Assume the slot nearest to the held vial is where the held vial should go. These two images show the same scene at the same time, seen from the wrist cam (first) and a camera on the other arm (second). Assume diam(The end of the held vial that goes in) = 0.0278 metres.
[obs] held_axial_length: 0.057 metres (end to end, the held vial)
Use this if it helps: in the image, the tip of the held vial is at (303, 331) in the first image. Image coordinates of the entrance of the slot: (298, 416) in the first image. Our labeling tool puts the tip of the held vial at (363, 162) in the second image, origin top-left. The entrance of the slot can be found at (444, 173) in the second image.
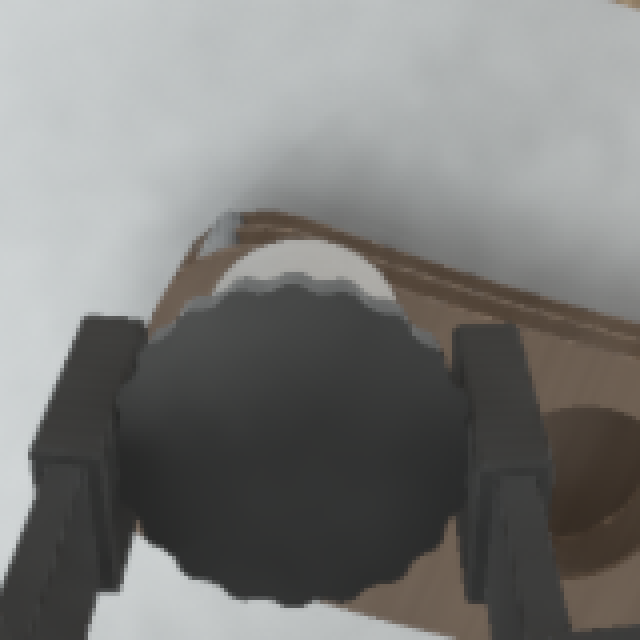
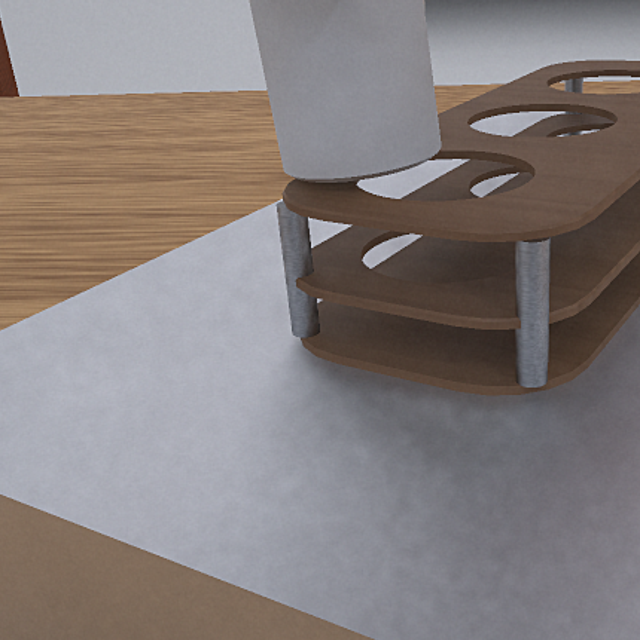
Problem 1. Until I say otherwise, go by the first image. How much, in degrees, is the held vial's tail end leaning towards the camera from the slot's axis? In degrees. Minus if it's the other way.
5

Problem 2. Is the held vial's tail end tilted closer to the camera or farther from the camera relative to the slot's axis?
closer

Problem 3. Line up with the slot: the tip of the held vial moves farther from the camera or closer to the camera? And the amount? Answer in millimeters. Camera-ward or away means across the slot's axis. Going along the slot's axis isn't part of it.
farther, 14 mm

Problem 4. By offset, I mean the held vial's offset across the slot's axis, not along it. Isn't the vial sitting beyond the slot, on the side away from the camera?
No
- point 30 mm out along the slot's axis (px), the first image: (289, 502)
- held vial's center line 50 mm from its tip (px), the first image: (294, 432)
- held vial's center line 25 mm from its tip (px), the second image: (338, 11)
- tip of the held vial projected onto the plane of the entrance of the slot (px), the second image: (364, 172)
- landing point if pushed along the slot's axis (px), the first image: (304, 327)
